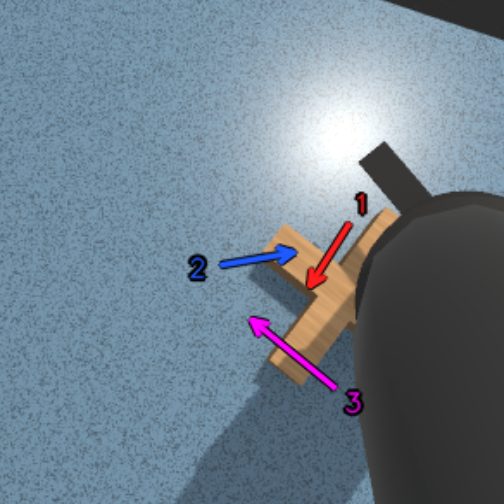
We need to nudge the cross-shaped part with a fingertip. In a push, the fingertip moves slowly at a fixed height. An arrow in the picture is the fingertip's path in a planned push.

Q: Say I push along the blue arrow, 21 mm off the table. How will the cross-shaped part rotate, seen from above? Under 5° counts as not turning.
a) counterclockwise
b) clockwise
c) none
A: b
